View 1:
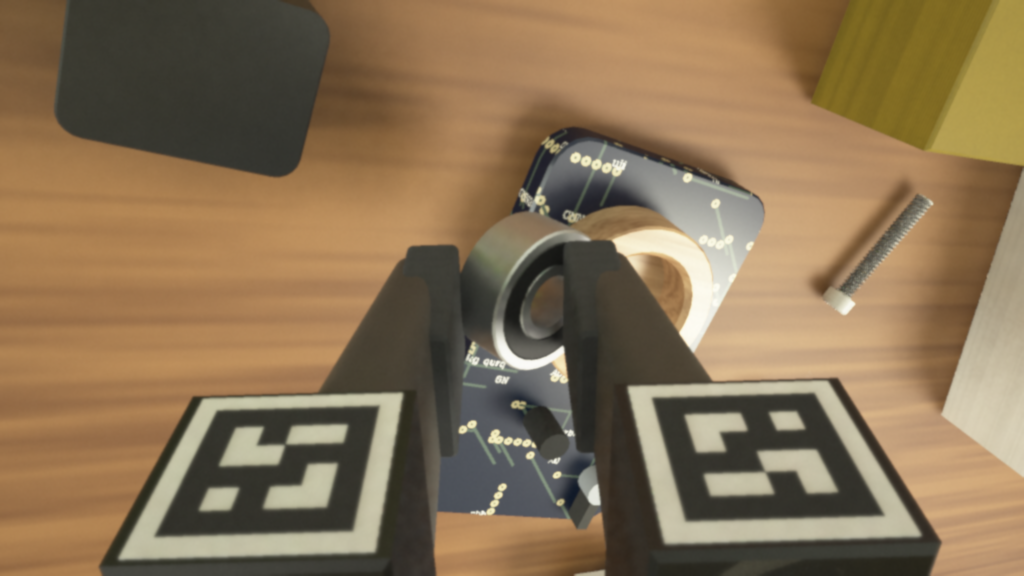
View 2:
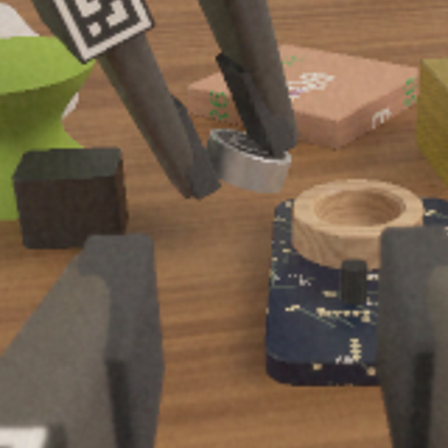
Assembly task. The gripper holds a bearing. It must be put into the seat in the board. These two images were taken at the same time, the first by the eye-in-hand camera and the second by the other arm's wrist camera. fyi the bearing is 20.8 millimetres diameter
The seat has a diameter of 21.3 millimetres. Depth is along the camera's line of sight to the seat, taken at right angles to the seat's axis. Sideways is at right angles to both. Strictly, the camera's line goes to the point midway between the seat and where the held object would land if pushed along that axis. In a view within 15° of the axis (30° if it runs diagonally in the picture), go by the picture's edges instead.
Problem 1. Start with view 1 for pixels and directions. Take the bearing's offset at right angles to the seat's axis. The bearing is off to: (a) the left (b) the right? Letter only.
a

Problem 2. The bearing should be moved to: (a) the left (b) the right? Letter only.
b

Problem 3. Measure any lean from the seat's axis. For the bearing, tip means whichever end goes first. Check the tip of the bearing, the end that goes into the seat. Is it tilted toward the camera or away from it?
Toward the camera

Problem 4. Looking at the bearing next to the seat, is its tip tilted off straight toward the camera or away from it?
Its tip is tilted off toward the camera.

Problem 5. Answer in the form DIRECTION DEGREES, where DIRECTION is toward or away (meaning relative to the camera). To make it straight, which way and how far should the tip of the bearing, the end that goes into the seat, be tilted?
away 13

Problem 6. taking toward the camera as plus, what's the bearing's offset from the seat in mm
+26.3 mm

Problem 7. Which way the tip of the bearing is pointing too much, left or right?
It points too much to the left.
